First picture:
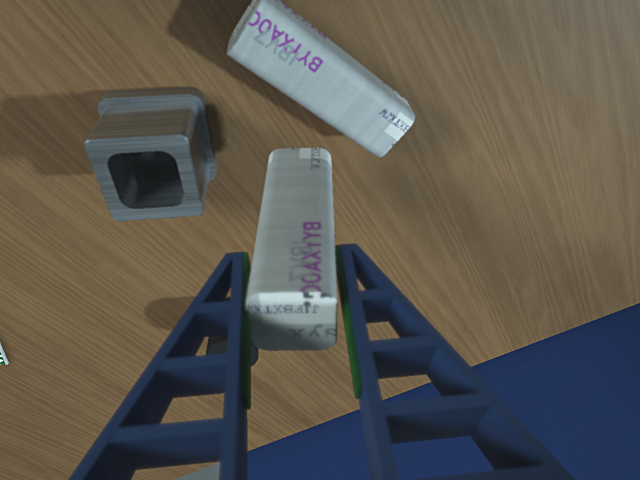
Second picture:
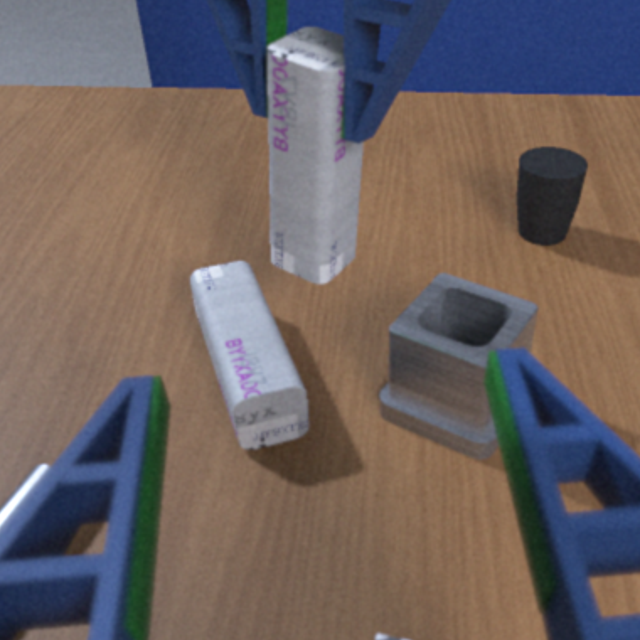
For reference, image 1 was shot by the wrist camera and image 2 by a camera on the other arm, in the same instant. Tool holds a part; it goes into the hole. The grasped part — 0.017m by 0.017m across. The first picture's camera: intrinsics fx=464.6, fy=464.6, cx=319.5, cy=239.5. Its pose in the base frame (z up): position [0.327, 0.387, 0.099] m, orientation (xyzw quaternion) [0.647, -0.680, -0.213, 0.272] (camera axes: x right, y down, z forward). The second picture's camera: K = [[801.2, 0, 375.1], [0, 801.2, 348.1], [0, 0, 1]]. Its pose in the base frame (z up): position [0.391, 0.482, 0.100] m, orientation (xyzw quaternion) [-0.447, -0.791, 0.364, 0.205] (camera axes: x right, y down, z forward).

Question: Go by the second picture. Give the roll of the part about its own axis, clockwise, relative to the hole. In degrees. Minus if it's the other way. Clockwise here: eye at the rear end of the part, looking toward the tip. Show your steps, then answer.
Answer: Across its tip, its midline runs from (285, 245) to (342, 270)
Matched to the hole, that would run from (285, 245) to (342, 270)
So it's rolled about 0°
Answer: 0
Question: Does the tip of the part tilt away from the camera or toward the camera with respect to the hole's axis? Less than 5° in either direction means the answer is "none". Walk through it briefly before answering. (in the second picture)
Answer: If it were straight, the part would be seen about 56° from end-on
It's seen about 53° from end-on
Its rear end leans 56 - 53 = 3° toward the camera, so its tip points away from the camera
Answer: none
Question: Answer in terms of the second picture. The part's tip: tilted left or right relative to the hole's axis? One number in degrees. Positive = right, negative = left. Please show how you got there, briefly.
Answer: Tip at (313, 258)
50 mm back along its center line: (319, 64)
If it were straight, that would be at (301, 59)
The difference has a component of 18.6 px right
At about 4.79 px/mm, that's 18.6 / 4.79 = 3.9 mm
Its rear end leans asin(3.9 / 50) = 4° that way, so its tip points left
Answer: -4
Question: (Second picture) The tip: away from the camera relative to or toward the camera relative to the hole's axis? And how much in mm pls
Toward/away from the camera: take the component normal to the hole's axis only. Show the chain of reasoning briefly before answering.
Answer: The second picture: tip at (313, 258), hole at (464, 316)
The first picture: tip at (300, 174), hole at (147, 181)
Let g be the gap along the axis, d the offset away from the second picture's camera, and s the offset to the right in the second picture
s ≈ -36.3 mm
In the second picture it looks 11.2 mm out along the axis: 0.79 g + 0.61 d + 0.08 s = 11.2
In the first picture it looks 37.4 mm across the axis (right is positive): 0.86 d - 0.51 s = 37.4
Solving: g = 0.9 mm, d = 22.0 mm
Answer: Away, 22.0 mm
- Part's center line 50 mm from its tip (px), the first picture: (293, 309)
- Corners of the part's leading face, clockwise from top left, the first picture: (267, 148), (331, 147), (331, 199), (273, 200)
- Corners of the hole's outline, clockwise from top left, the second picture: (447, 284), (517, 307), (483, 351), (410, 324)
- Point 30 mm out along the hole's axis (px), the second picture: (475, 201)
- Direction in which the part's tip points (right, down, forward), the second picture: [-0.08, 0.72, 0.69]
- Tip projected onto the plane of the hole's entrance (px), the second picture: (313, 261)
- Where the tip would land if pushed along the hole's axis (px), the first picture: (300, 173)
